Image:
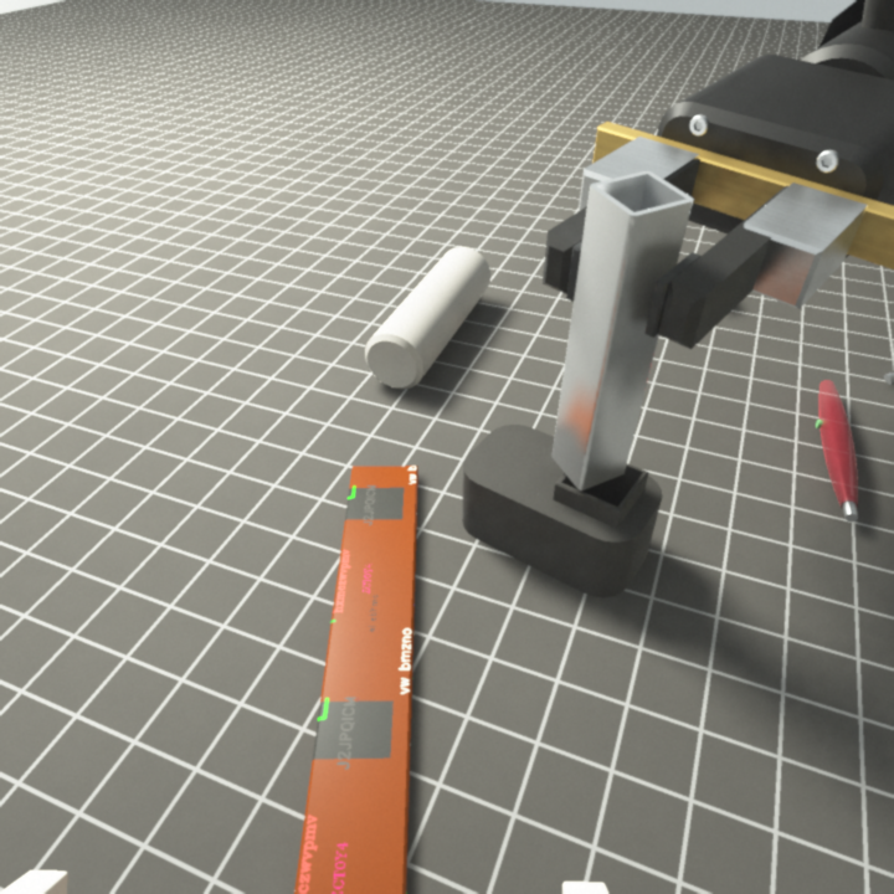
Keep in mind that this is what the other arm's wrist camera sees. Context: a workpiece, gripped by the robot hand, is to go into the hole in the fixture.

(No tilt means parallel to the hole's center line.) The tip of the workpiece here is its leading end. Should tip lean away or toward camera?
toward

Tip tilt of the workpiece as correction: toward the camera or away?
As correction, the tip should be tilted 4.9° toward the camera.

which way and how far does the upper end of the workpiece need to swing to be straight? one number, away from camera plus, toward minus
+4.9°

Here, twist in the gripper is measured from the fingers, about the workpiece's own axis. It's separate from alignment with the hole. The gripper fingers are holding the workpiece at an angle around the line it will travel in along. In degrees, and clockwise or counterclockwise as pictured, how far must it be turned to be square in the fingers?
22.7 degrees, counterclockwise

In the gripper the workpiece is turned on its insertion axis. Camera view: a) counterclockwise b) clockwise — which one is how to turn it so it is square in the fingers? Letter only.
a

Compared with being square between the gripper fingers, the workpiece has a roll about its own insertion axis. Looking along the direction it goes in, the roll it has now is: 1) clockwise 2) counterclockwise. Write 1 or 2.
1

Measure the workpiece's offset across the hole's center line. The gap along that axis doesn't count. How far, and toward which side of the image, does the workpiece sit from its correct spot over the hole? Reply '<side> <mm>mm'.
left 4.5mm

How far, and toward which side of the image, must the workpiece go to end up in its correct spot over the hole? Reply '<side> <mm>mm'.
right 4.5mm

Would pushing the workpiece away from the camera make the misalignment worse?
Yes

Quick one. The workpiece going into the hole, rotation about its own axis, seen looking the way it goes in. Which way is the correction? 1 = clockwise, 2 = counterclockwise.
2
